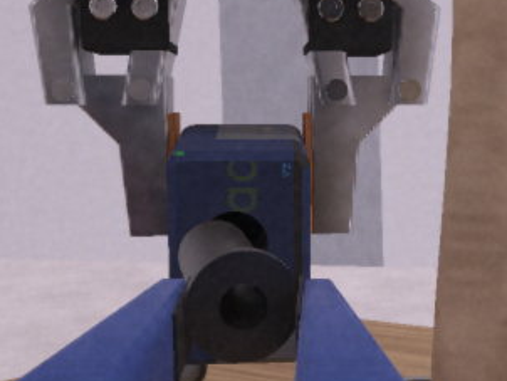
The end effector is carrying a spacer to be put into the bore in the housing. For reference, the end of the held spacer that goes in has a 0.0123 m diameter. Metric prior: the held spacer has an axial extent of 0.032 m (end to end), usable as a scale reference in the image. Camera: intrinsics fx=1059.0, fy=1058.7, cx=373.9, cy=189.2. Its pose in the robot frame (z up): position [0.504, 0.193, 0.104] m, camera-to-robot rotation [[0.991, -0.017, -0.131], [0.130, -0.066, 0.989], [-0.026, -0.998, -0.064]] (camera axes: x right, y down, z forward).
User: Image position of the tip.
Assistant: (214, 255)
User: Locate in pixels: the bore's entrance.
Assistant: (234, 244)
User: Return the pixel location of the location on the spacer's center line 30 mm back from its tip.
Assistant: (241, 303)
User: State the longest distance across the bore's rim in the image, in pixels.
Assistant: 68 px
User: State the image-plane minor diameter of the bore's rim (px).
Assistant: 65 px
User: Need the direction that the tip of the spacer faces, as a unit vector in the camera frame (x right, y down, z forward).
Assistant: [-0.27, -0.17, 0.95]
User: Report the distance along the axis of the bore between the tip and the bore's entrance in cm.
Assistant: Unclear from nearly end-on: probably 0.3 to 2.4 cm. A side view would help.
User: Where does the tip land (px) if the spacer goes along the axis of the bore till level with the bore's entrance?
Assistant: (217, 233)
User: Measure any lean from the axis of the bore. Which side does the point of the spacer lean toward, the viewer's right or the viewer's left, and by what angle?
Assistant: The viewer's left, 9°
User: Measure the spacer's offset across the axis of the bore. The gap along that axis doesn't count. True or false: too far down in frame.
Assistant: False
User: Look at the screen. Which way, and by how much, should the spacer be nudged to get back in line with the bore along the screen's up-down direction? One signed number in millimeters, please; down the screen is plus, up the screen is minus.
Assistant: +2 mm
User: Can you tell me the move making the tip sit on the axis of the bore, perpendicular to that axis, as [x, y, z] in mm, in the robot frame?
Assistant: [2.8, 1.0, -2.1]
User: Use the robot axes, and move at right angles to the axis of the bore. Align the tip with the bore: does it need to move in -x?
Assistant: no
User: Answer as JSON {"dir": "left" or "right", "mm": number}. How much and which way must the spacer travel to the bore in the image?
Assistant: {"dir": "right", "mm": 3}
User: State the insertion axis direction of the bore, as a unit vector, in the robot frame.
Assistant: [-0.23, 0.96, 0.14]
